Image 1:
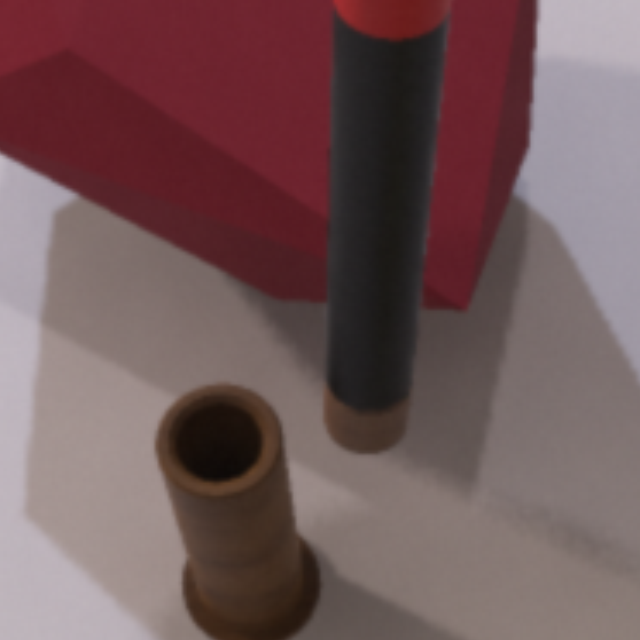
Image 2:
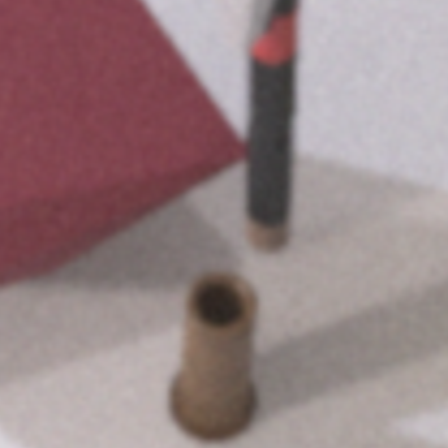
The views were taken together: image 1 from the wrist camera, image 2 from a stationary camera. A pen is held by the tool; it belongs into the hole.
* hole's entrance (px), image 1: [218, 439]
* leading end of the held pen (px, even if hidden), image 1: [366, 422]
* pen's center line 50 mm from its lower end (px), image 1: [387, 78]
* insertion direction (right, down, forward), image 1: [0.00, 0.49, 0.87]
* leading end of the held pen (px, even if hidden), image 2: [267, 236]
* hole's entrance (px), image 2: [222, 302]
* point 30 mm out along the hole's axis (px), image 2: [229, 222]
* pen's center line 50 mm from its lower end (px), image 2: [272, 72]
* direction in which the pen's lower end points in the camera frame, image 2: [0.04, 0.68, 0.73]
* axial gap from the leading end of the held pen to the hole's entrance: 1.8 mm
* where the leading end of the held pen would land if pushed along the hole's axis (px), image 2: [267, 241]
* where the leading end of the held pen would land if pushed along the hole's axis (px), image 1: [366, 430]
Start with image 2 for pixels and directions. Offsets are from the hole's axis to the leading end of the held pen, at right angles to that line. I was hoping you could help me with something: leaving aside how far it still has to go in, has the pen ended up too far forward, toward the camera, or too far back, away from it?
back
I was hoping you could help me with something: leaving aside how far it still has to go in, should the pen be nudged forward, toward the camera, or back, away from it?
forward
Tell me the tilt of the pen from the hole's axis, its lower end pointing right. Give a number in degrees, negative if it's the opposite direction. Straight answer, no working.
2.6
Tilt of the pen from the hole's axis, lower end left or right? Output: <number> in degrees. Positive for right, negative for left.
2.6
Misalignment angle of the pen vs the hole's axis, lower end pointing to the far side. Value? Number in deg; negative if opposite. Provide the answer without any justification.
-4.8
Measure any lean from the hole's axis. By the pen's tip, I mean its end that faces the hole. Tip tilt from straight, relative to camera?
4.8° toward the camera.
